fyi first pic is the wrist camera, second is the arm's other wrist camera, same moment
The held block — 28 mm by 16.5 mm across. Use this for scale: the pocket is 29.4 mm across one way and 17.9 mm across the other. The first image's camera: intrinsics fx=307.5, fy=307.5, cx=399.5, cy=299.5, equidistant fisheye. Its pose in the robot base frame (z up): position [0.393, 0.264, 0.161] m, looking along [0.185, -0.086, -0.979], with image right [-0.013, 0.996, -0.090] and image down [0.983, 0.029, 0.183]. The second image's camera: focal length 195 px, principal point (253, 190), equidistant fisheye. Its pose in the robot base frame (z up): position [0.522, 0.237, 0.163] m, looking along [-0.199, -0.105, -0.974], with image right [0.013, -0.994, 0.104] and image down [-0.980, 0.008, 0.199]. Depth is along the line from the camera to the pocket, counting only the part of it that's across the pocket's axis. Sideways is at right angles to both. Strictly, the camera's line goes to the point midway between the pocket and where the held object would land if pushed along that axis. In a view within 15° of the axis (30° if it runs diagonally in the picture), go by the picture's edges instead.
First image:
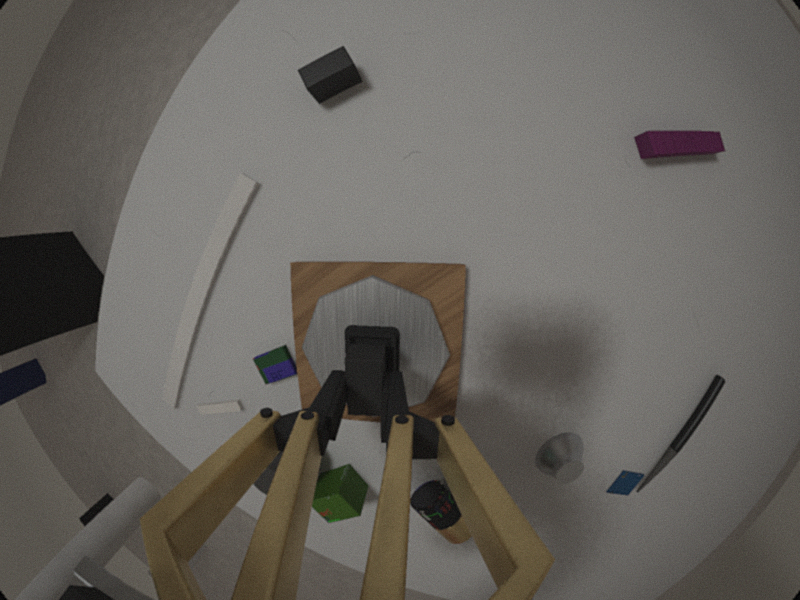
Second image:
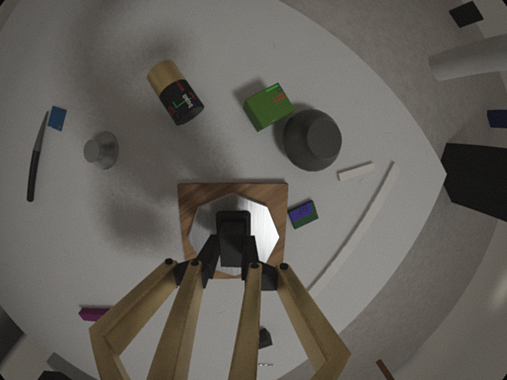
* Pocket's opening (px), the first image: (370, 366)
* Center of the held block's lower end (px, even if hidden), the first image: (368, 370)
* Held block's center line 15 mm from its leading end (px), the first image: (365, 383)
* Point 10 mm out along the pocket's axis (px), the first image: (366, 375)
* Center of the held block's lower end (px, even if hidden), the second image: (233, 238)
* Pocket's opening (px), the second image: (233, 236)
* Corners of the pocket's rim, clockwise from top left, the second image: (221, 219), (244, 219), (244, 251), (223, 252)
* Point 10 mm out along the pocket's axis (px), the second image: (233, 241)
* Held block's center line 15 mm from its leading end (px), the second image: (232, 247)
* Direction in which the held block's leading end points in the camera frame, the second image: [-0.01, -0.19, 0.98]
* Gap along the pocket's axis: 4.3 mm
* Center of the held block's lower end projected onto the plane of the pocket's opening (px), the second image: (233, 236)
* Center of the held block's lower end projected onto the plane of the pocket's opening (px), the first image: (370, 366)
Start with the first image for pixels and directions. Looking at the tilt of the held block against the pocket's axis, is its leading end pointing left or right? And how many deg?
5 deg left
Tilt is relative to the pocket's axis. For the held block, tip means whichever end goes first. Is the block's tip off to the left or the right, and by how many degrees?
The left, 5°
